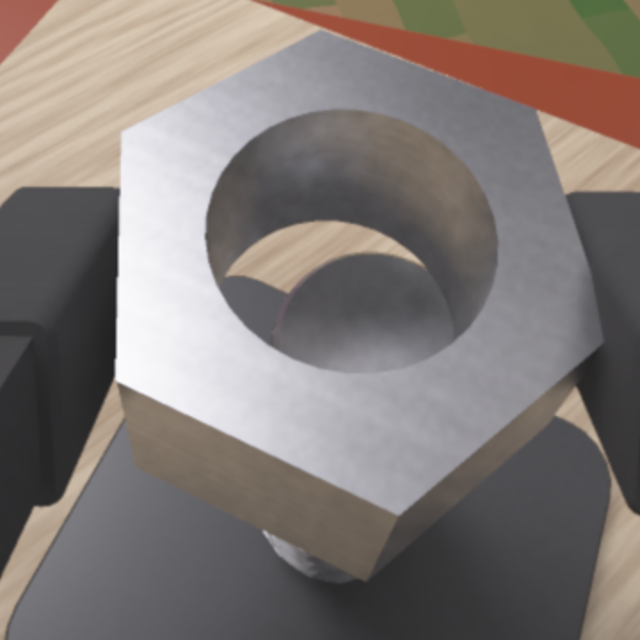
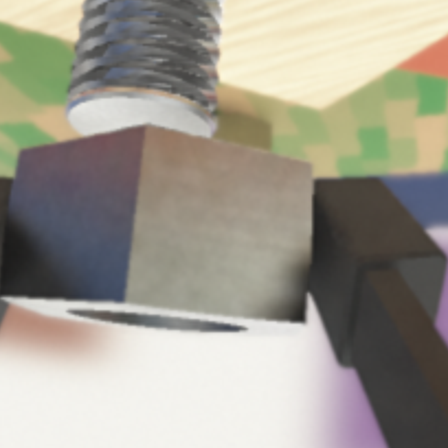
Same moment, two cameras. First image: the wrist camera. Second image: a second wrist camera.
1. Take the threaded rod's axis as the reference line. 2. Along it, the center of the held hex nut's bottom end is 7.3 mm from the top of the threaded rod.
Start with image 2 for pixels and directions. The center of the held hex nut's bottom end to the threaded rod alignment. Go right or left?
Left
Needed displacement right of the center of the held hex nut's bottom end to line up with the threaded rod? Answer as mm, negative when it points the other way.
-4.7
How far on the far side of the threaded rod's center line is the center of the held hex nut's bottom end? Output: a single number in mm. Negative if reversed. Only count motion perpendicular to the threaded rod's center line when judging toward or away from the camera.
-2.4
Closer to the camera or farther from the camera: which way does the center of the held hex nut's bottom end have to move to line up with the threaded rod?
Farther
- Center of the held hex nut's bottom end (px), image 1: [332, 330]
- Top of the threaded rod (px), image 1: [378, 344]
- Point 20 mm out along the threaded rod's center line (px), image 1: [410, 234]
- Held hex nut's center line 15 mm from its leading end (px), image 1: [349, 241]
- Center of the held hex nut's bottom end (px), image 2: [171, 181]
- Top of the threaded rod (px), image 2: [138, 127]
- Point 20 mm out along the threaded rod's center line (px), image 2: [119, 283]
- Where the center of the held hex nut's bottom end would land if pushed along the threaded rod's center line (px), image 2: [177, 124]
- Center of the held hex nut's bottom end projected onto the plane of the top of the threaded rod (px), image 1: [325, 365]
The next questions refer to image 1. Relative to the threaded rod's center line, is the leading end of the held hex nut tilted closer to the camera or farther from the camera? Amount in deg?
0 degrees
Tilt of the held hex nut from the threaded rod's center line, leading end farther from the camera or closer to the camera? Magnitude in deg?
0 degrees
